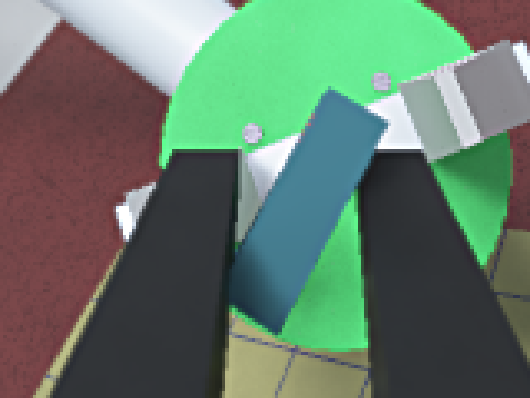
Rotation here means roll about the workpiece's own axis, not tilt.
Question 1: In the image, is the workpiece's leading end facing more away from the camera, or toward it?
Away
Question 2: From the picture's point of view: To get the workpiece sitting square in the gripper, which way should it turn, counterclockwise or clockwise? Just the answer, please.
Counterclockwise
